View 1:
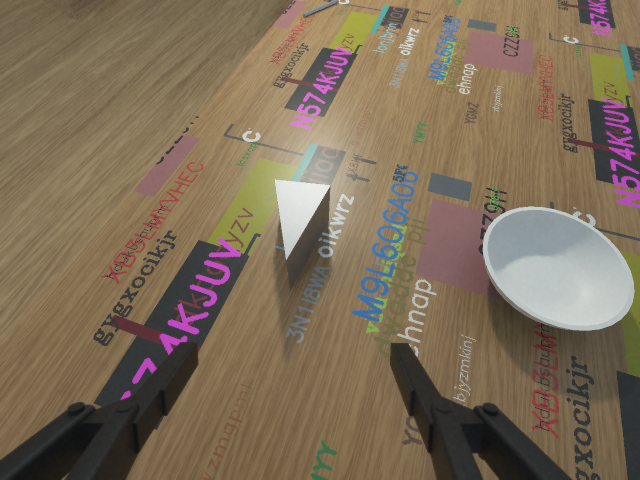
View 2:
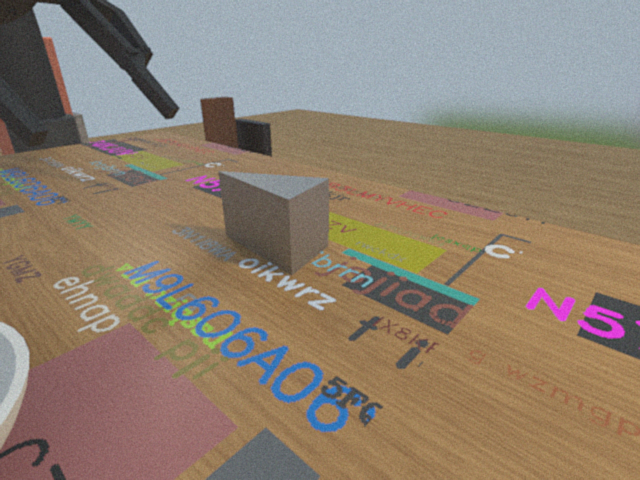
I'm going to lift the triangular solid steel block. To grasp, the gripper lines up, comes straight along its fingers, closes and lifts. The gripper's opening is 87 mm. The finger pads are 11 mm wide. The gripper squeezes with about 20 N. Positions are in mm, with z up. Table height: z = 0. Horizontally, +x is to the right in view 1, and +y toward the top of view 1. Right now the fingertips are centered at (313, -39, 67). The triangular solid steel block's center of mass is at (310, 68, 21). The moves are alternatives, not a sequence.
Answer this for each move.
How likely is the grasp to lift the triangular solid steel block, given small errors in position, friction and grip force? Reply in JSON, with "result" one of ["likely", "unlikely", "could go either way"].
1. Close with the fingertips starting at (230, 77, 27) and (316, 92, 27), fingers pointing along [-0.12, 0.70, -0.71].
{"result": "unlikely"}
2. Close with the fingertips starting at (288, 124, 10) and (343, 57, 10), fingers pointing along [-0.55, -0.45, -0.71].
{"result": "unlikely"}
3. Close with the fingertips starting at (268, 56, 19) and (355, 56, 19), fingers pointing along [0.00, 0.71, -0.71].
{"result": "likely"}
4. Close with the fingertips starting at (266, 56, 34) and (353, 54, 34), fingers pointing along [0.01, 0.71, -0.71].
{"result": "likely"}
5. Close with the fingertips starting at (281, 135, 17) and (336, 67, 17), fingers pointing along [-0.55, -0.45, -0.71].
{"result": "unlikely"}
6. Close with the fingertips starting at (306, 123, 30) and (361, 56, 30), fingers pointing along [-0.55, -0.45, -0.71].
{"result": "unlikely"}
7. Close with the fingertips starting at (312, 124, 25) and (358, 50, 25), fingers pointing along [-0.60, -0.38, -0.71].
{"result": "unlikely"}
